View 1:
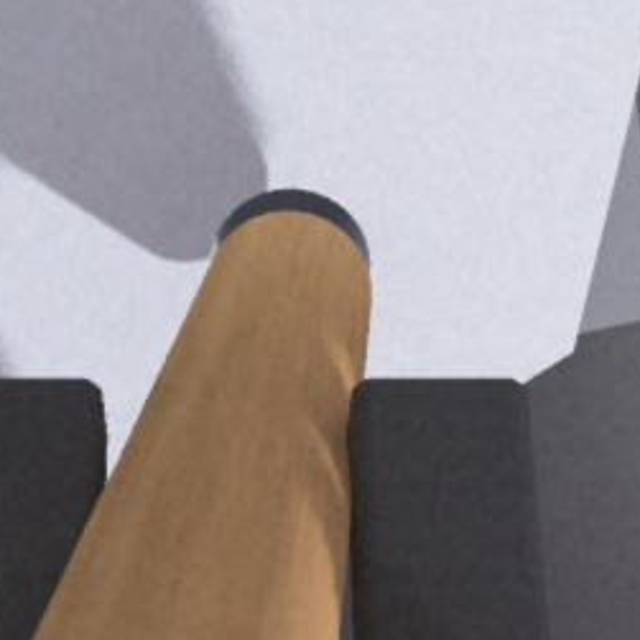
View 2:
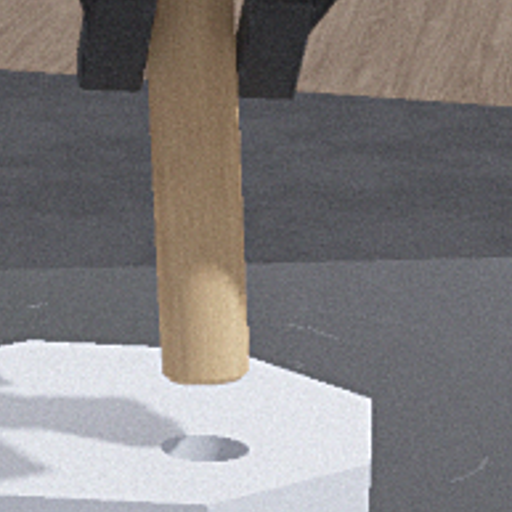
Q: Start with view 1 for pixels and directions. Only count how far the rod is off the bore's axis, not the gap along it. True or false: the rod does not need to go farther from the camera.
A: False
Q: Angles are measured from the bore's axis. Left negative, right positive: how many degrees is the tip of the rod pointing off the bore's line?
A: 4°
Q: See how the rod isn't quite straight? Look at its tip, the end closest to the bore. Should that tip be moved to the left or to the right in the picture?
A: Left
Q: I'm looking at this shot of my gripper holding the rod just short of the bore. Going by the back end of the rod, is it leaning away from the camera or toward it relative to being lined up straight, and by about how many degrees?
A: Toward the camera, 5°
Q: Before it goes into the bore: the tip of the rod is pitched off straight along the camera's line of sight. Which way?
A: Away from the lens
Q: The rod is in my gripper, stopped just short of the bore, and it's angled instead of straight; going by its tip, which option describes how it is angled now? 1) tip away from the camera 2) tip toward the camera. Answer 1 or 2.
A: 1
